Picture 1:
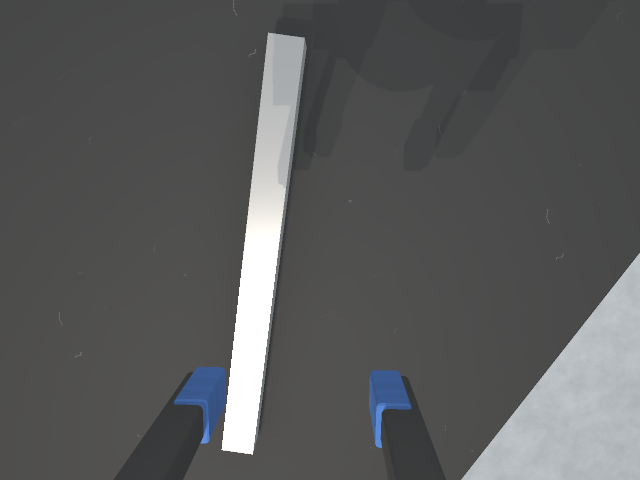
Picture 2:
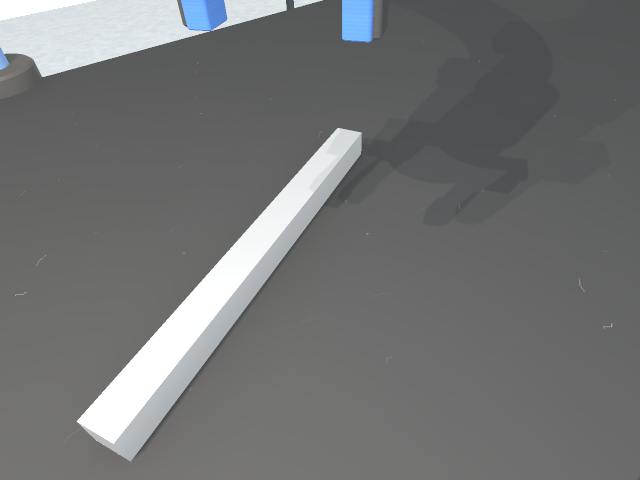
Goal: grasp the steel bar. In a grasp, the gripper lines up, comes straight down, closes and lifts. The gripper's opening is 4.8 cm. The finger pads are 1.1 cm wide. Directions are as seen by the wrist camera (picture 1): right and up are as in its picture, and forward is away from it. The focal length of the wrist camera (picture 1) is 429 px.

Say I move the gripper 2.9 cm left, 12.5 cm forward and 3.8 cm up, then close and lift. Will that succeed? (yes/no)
yes

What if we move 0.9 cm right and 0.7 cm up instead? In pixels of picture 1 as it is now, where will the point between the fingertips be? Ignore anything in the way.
(323, 366)

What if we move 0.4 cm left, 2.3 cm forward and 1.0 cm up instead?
(289, 342)

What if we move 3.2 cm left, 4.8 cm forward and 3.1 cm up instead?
(232, 280)

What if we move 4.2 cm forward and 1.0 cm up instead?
(302, 332)

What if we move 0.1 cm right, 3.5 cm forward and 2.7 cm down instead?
(304, 424)

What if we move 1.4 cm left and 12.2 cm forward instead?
(284, 319)

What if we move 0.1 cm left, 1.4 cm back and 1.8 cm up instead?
(290, 342)

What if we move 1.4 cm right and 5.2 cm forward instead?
(333, 348)
